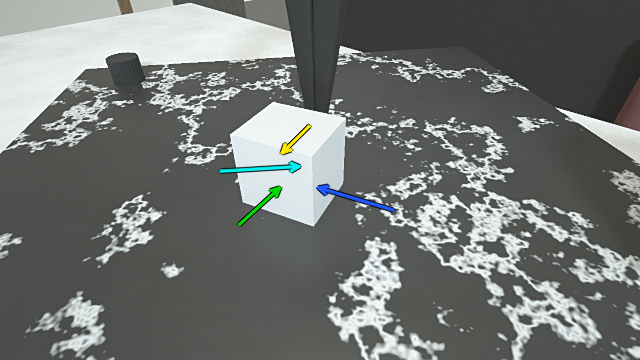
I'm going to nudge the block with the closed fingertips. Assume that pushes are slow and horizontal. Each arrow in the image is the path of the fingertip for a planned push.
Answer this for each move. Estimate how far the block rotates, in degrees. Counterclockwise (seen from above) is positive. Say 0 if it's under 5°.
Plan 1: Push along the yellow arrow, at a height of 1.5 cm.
9
